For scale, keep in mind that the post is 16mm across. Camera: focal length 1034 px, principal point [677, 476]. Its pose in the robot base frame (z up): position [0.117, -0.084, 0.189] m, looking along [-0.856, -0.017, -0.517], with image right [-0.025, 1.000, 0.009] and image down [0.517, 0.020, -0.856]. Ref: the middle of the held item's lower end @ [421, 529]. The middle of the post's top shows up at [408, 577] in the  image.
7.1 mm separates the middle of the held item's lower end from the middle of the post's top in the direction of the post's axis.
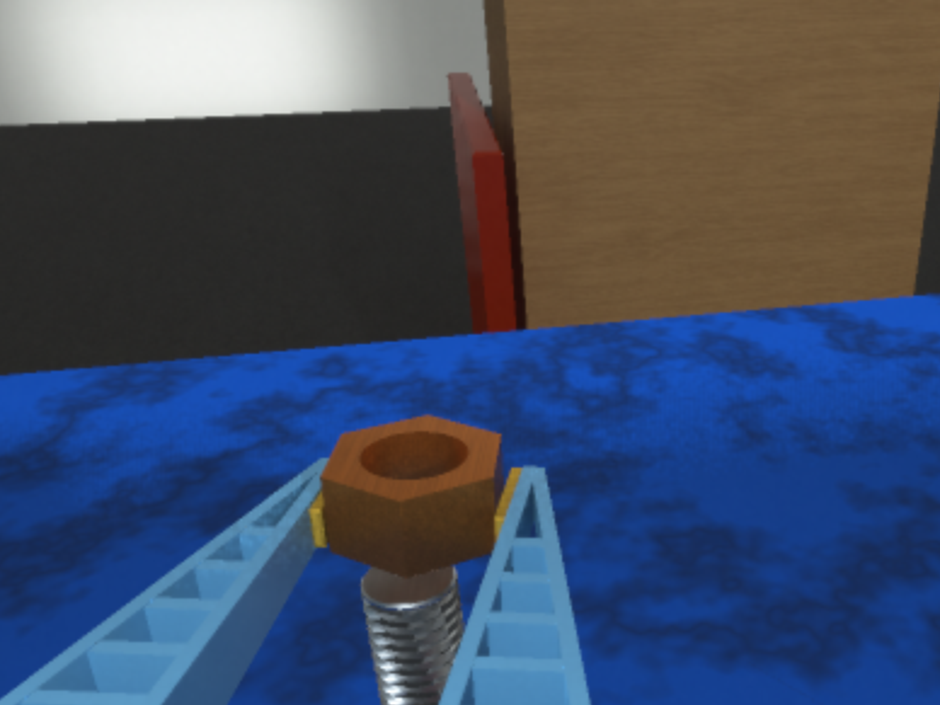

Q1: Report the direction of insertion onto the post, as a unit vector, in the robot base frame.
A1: [0.00, 0.00, -1.00]
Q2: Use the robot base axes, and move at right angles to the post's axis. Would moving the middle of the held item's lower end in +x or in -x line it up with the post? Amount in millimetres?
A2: +x, 3.6 mm
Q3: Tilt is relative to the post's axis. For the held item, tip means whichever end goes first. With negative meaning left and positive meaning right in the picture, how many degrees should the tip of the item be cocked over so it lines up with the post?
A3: 2°
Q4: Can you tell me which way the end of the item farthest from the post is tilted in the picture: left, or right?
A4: Right
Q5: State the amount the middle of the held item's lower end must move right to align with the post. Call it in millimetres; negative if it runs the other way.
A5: -3.2
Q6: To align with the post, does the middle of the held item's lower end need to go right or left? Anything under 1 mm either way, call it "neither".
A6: Left
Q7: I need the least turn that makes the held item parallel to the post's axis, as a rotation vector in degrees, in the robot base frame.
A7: [2, 3, 0]
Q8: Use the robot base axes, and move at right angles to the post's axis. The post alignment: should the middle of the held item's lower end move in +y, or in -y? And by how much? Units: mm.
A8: -y, 2.1 mm
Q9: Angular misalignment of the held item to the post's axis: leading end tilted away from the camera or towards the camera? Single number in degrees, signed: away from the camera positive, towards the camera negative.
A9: -2
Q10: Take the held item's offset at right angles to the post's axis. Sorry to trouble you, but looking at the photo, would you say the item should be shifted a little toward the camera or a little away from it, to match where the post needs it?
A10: toward
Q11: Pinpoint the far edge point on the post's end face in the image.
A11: [405, 552]
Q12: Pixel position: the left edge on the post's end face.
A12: [362, 584]
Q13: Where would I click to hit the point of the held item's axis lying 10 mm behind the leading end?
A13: [416, 474]
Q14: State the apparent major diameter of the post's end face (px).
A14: 91 px
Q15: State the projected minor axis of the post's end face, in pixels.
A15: 51 px
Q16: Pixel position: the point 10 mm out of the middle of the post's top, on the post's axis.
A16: [400, 526]
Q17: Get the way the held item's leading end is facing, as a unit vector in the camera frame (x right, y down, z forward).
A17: [-0.04, 0.88, 0.47]
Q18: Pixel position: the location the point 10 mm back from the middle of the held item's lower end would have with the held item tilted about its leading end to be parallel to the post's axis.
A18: [414, 476]
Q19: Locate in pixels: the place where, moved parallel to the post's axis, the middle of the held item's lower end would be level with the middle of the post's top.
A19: [426, 564]
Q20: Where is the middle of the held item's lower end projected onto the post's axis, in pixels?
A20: [402, 541]
